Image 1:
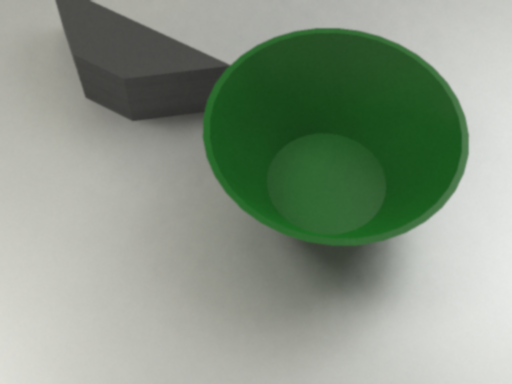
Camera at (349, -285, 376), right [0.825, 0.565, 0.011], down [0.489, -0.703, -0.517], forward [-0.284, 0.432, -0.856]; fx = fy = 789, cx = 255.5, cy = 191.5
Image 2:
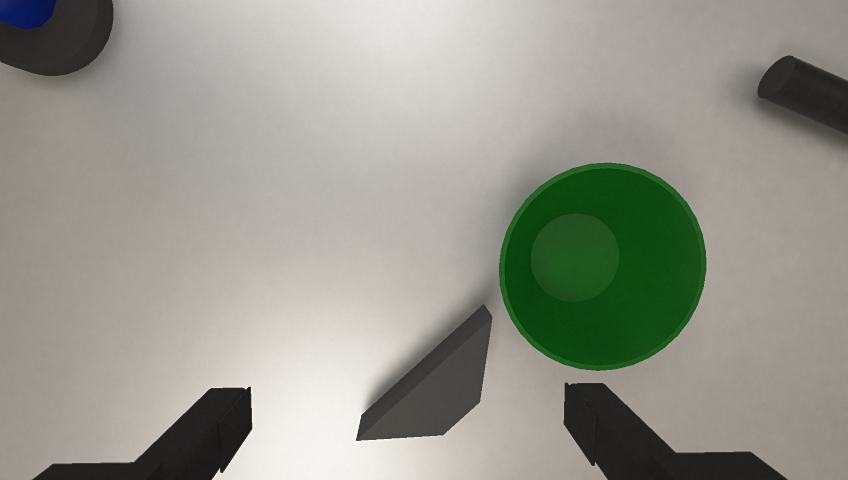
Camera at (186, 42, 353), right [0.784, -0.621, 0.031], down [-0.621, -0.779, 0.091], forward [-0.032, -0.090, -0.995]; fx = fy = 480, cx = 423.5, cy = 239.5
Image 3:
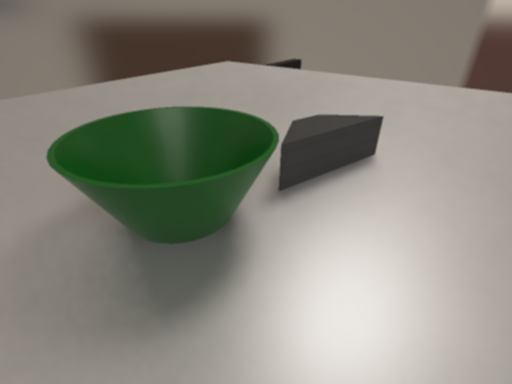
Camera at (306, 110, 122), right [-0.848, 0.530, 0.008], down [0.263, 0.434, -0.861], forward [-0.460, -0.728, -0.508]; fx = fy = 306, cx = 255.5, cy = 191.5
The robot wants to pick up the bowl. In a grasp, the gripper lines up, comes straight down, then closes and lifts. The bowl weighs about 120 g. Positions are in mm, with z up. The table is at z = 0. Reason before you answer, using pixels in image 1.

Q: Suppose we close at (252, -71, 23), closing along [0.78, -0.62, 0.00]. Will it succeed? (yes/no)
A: Open fingertips: (294, 90) and (359, 243)
Their height above the table: 23 mm
Way in: a finger hits the bowl at (282, 41).
Answer: no
